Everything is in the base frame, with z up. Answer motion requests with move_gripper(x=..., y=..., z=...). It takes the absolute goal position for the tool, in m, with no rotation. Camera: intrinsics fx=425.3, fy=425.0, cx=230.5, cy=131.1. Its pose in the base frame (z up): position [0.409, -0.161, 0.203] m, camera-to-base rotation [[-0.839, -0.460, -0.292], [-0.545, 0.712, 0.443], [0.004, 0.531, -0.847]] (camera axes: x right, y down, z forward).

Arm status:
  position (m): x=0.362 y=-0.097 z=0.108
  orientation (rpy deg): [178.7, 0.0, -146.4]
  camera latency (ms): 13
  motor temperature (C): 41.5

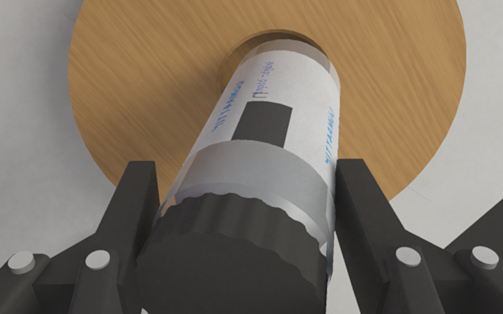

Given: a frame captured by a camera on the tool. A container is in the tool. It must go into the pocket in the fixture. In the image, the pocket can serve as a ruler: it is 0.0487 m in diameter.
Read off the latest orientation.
[178.7, 0.0, -146.4]

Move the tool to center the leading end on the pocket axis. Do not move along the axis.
move_gripper(x=0.364, y=-0.092, z=0.108)
